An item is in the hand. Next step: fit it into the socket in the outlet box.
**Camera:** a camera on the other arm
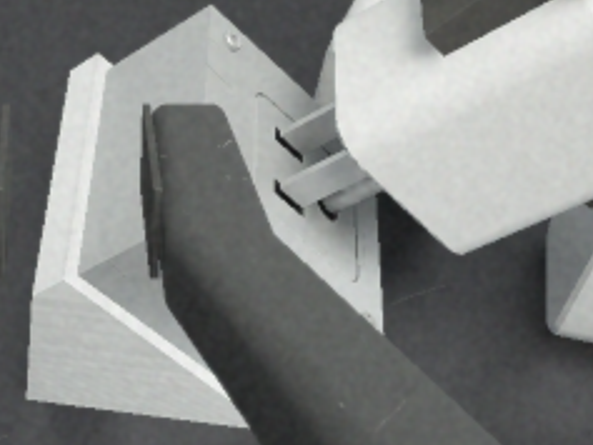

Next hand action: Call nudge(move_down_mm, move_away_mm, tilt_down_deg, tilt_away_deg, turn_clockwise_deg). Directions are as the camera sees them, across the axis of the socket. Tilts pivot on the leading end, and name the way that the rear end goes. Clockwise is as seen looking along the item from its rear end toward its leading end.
nudge(0.3, -0.1, 0, 0, 0)
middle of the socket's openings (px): (307, 186)
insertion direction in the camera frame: [-0.71, 0.42, 0.57]
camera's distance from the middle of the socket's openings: 24.1 cm
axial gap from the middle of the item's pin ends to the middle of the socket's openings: 0 mm
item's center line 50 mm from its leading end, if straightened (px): (566, 55)
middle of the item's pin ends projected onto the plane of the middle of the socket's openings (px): (306, 185)
